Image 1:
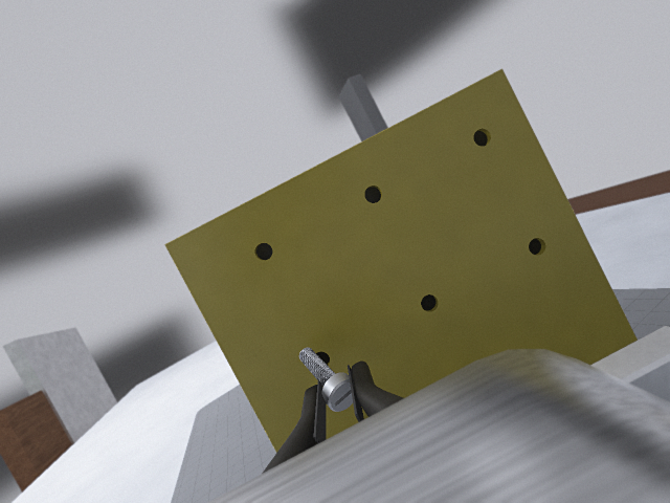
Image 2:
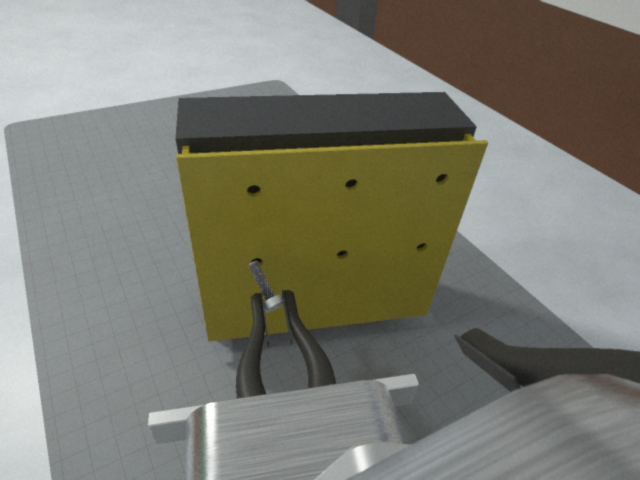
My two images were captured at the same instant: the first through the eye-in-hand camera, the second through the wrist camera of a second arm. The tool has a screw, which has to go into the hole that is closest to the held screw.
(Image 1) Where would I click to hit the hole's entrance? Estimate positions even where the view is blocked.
(321, 360)

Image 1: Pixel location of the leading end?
(305, 354)

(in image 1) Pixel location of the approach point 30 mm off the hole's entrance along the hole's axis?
(319, 393)

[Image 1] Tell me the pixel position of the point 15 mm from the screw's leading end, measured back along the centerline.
(324, 375)

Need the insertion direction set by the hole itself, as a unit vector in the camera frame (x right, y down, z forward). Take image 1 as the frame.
[-0.02, -0.02, 1.00]

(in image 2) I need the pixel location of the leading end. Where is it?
(252, 263)

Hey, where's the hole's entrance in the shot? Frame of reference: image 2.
(256, 262)

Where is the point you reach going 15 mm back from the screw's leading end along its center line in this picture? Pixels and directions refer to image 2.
(264, 287)

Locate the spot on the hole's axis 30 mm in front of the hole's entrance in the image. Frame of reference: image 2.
(262, 302)

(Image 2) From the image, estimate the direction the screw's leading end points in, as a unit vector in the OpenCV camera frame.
[-0.47, -0.85, 0.24]

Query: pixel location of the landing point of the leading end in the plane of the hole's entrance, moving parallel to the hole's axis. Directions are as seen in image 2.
(251, 253)

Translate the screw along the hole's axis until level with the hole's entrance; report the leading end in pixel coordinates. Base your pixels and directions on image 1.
(306, 347)

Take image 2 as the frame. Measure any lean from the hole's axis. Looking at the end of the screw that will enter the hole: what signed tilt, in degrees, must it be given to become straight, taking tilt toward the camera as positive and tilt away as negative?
-29°

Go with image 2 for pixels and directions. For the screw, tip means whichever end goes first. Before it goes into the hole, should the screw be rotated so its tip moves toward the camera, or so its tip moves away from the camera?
It should be rotated so its tip moves away from the camera.

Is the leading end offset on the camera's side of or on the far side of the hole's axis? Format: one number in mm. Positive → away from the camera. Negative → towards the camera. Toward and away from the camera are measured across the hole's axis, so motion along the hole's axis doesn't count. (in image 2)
-7.7

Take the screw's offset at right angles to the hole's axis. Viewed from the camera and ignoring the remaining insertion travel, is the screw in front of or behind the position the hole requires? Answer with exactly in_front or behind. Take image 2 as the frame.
in_front

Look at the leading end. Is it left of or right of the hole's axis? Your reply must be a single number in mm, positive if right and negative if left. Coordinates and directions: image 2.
-2.3

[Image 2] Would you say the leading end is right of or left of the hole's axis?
Left

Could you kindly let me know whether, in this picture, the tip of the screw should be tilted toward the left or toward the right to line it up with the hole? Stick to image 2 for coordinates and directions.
The tip should be tilted toward the right.

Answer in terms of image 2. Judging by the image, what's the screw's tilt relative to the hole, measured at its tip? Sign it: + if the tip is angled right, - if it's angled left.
-19°
